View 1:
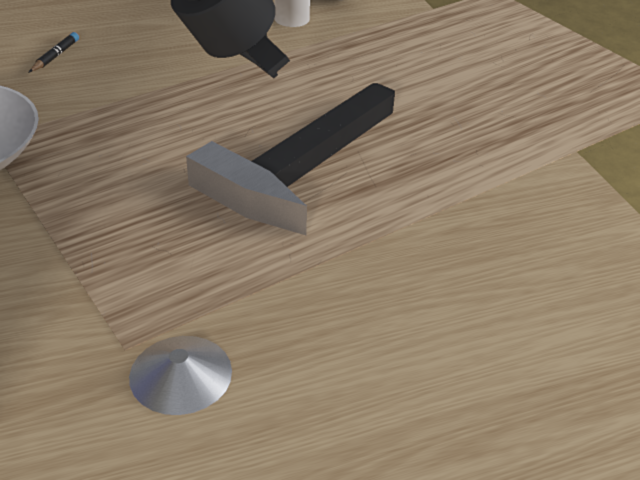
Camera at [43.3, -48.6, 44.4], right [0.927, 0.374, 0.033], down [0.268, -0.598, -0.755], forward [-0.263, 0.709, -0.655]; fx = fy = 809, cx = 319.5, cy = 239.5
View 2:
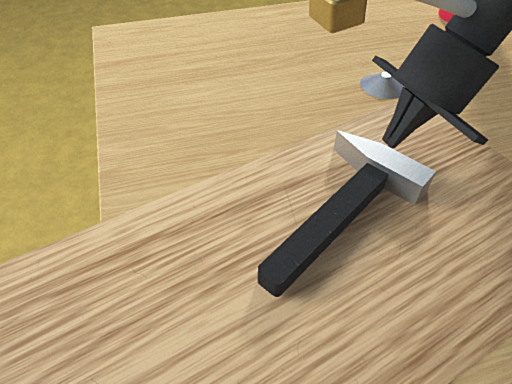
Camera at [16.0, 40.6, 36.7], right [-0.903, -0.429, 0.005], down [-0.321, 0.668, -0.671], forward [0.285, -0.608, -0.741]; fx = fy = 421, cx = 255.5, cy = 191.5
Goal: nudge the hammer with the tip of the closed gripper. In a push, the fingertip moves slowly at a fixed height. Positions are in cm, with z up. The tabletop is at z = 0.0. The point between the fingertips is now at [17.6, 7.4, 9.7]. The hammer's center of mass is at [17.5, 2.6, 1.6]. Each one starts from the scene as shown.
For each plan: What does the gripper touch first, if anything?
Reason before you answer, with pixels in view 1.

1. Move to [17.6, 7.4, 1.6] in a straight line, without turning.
Path of the gripper's tip: [272, 73] to [272, 152]
Height above the table: 9.7 cm to 1.6 cm
After 7.2 cm, a finger hits the hammer at [272, 147].
Answer: The hammer

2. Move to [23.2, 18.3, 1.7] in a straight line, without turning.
Path of the gripper's tip: [272, 73] to [369, 107]
Height above the table: 9.7 cm to 1.7 cm
After 13.3 cm, a finger hits the hammer at [360, 106].
Answer: The hammer

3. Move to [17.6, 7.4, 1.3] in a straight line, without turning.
Path of the gripper's tip: [272, 73] to [272, 154]
Height above the table: 9.7 cm to 1.3 cm
After 7.2 cm, a finger hits the hammer at [272, 147].
Answer: The hammer
